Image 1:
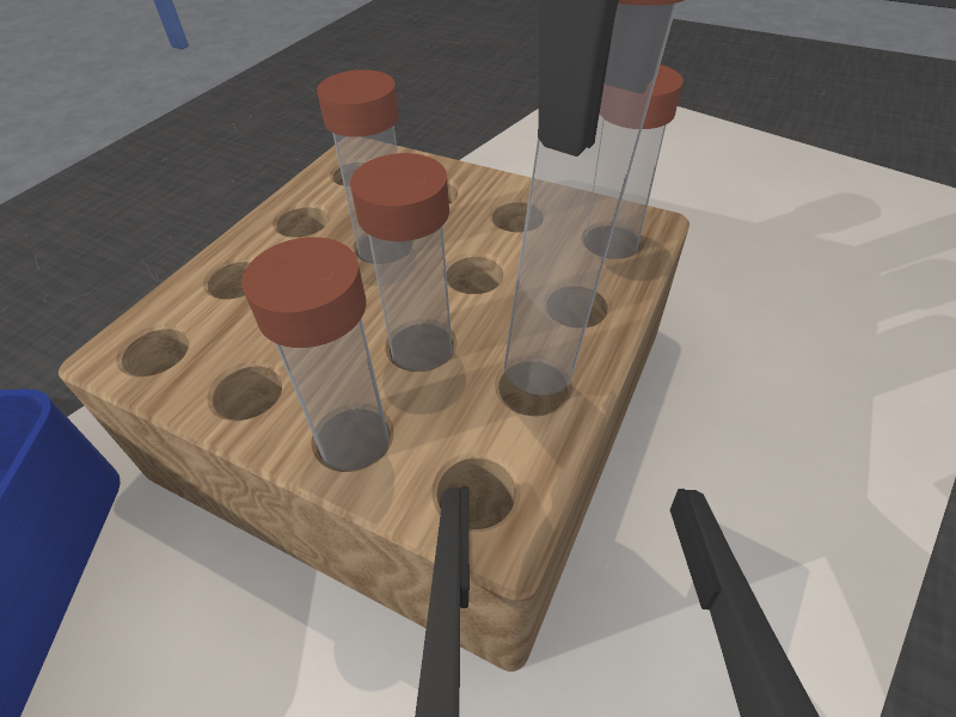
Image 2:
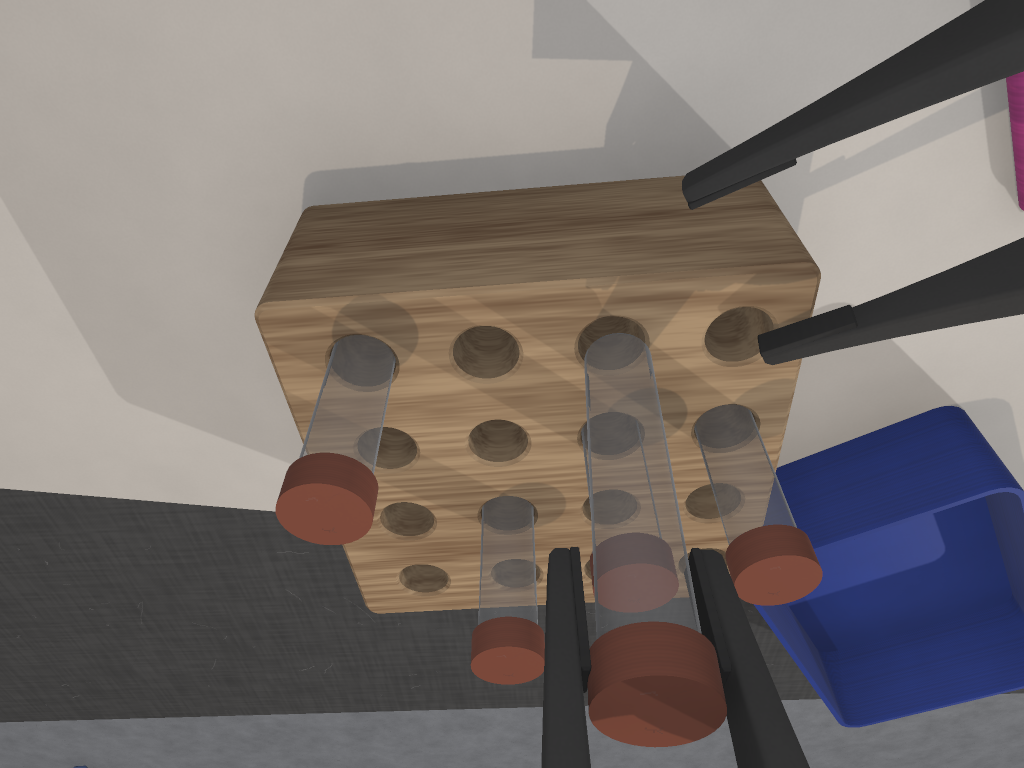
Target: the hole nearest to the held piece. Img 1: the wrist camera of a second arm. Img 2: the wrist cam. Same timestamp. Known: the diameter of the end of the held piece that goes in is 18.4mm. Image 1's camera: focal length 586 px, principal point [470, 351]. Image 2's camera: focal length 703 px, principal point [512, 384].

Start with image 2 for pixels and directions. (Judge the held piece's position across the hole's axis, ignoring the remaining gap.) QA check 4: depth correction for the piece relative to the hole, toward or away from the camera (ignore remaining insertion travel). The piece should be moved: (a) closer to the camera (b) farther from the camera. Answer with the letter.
b
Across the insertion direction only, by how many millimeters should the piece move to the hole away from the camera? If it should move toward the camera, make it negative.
+1.1 mm
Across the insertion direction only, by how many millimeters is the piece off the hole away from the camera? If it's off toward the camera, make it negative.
-1.1 mm
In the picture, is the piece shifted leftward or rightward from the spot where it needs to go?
It's shifted rightward.
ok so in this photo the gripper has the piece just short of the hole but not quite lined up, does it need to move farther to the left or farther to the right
farther to the left
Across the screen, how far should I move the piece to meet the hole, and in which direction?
0.9 mm to the left
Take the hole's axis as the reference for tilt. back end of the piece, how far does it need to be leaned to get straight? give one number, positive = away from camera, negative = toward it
+4°
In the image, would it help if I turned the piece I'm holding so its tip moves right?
No
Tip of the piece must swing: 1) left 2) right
1
